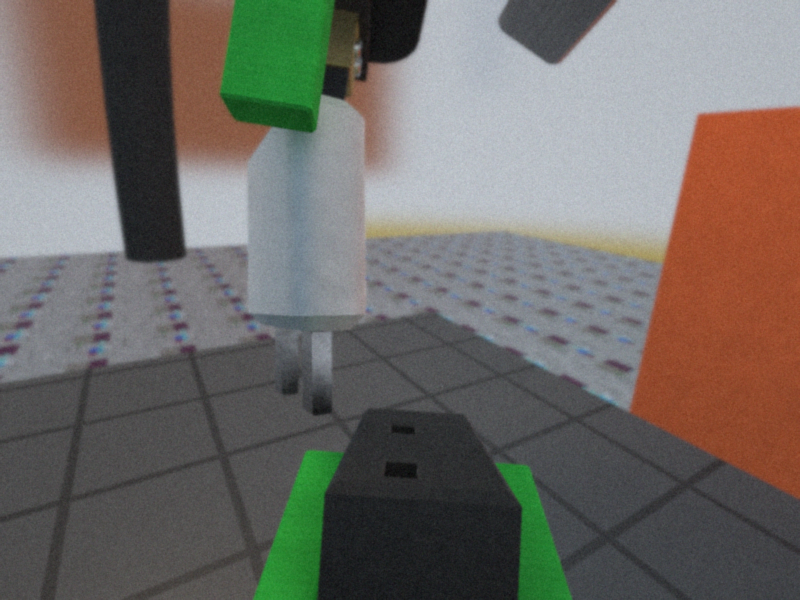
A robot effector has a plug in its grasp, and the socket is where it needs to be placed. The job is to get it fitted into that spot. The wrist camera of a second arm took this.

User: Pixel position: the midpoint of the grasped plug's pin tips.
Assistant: [300, 401]
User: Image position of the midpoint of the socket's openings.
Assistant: [402, 444]
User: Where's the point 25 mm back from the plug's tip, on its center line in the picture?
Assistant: [299, 290]
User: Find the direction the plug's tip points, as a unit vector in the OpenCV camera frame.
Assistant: [0.01, 1.00, -0.01]
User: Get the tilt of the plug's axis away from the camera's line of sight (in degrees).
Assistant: 77
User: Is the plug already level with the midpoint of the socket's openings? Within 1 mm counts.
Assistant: yes
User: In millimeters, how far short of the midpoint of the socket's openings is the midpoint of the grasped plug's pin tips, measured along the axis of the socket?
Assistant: 0.9 mm
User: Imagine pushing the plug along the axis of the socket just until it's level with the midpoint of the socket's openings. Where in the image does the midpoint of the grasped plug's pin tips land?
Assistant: [300, 405]
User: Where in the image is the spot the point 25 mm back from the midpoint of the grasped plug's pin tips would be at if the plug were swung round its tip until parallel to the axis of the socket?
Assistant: [308, 291]
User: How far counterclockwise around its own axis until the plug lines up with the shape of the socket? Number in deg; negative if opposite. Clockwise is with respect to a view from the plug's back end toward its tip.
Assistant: -32
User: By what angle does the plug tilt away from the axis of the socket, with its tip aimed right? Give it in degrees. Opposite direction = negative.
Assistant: 4
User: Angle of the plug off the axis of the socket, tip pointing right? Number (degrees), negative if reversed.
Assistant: 4
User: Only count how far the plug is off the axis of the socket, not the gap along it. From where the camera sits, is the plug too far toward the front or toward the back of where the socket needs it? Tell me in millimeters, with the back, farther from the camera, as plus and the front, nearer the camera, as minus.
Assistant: +28.3 mm
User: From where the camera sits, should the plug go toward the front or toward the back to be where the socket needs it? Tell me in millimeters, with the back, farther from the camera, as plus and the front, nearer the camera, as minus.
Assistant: -28.3 mm
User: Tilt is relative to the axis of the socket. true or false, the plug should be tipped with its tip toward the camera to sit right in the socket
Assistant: true
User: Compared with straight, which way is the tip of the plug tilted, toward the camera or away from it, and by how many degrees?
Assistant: Away from the camera, 2°
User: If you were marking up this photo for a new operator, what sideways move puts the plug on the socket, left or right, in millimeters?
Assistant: Right, 19.8 mm
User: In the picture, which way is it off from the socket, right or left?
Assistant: left
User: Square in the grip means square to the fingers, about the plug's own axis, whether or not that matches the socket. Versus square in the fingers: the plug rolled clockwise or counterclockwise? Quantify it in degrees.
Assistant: 25° counterclockwise
